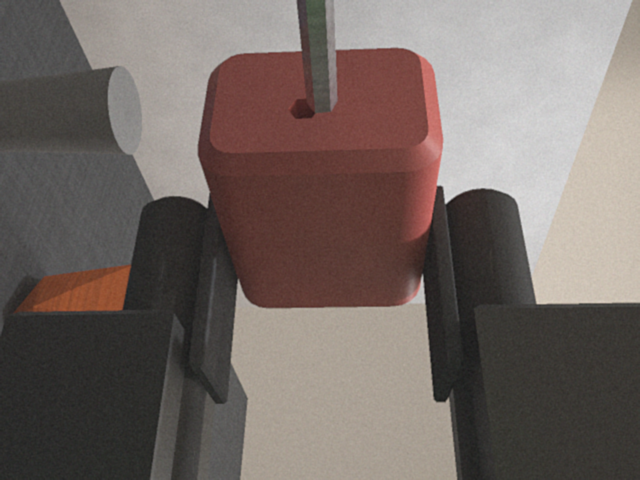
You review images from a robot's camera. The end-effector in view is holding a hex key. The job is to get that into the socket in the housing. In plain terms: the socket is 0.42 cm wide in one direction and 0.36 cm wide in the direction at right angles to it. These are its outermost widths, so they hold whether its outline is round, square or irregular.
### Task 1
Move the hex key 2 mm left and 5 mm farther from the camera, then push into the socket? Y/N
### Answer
No. Swing the hex key's back end 6 degrees farther from the camera, pivoting on its tip. Turn it 5 degrees clockwise, as seen from its back end. Then make that move, and guide it straight in.
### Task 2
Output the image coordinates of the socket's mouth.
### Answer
(303, 108)
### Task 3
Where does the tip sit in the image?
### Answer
(322, 103)
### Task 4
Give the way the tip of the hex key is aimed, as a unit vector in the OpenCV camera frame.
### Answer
[0.05, 0.47, 0.88]
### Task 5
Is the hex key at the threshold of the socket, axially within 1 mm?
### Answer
no
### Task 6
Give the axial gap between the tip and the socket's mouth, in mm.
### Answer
5 mm
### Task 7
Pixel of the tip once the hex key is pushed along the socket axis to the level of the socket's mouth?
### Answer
(324, 135)
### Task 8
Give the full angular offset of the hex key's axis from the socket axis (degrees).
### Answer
6 degrees
